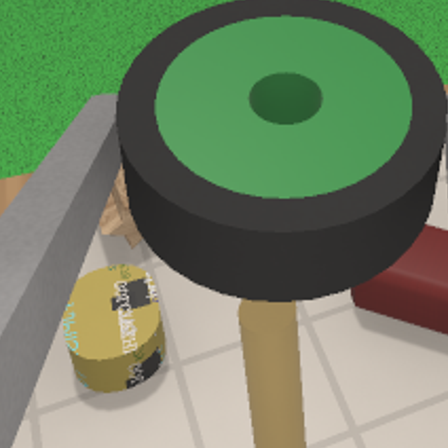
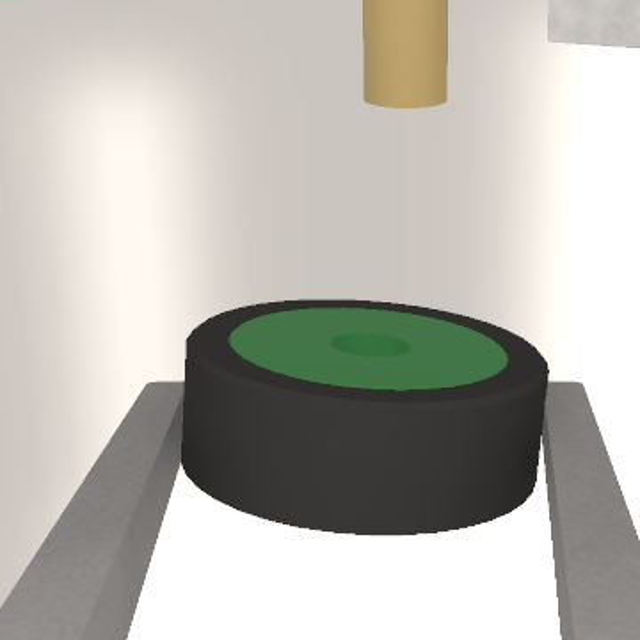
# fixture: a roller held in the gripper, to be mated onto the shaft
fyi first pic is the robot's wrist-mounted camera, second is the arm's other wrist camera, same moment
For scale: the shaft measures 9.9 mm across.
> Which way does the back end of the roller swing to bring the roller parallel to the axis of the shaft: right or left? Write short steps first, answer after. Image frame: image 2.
Leading end at (369, 344)
10 mm back along its center line: (364, 418)
If it were straight, that would be at (370, 415)
The difference has a component of 6.5 px left
At about 7.7 px/mm, that's 6.5 / 7.7 = 0.8 mm
Its back end leans asin(0.8 / 10) = 5° that way, so its leading end points right
=> right
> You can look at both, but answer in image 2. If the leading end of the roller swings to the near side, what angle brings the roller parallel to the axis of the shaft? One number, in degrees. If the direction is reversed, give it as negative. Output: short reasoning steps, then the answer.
Leading end at (369, 344)
10 mm back along its center line: (364, 418)
If it were straight, that would be at (370, 415)
The difference has a component of 3.4 px to the near side
At about 3.32 px/mm, that's 3.4 / 3.32 = 1.0 mm
Its back end leans asin(1.0 / 10) = 6° that way, so its leading end points to the far side
=> 6
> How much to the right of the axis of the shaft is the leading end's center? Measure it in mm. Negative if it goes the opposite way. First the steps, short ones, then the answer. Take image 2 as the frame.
Leading end at (369, 344), shaft at (405, 99)
Gap along the axis ≈ 31.7 mm
Pushed straight on, it lands at (367, 98)
Its miss has a component of 38.3 px left
Scale that way ≈ 8.4 px/mm
Offset = 38.3 / 8.4 = 4.6 mm
=> -4.6
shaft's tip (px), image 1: (267, 309)
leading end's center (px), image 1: (284, 171)
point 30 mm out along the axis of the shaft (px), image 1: (254, 180)
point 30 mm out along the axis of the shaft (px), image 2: (405, 333)
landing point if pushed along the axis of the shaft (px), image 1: (294, 308)
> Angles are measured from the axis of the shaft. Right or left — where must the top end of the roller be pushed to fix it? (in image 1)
It must be pushed to the left.
